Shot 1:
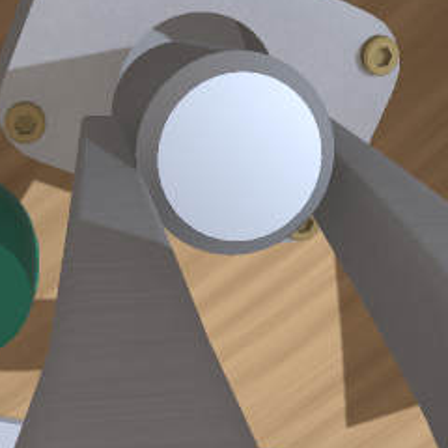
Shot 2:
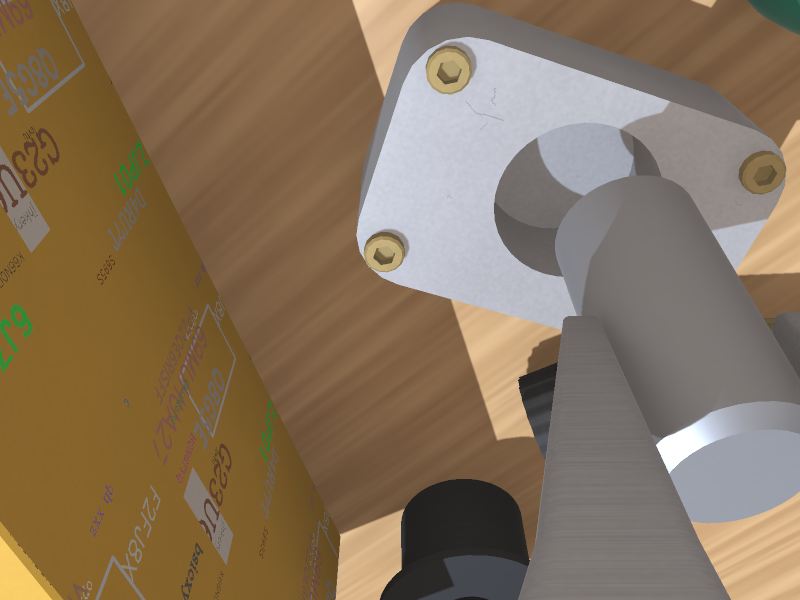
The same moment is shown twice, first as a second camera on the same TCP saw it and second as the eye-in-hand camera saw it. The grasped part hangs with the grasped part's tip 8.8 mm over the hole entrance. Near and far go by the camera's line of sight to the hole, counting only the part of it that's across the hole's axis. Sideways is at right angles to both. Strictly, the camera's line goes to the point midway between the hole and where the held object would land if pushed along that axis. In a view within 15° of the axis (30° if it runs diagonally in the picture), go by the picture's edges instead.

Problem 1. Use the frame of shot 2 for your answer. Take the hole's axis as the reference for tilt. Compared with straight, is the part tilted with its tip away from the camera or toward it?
It's tilted with its tip toward the camera.
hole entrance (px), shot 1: (198, 94)
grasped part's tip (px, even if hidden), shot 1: (179, 111)
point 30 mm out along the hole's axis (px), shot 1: (248, 159)
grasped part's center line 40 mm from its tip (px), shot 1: (232, 150)
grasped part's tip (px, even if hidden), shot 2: (621, 227)
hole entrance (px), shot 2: (577, 204)
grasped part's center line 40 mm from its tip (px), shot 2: (723, 444)
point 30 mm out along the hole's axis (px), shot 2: (623, 304)
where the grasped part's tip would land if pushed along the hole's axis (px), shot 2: (608, 202)
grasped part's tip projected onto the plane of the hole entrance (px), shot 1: (169, 94)
